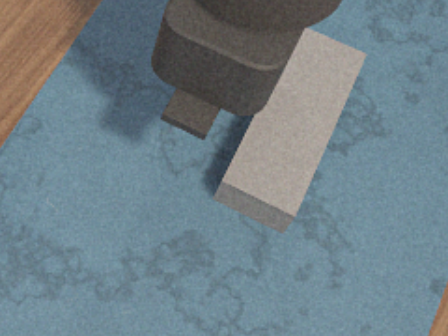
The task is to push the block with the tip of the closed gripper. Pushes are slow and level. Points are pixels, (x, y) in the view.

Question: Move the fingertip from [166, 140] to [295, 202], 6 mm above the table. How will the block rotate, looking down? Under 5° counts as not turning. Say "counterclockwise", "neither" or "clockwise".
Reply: counterclockwise
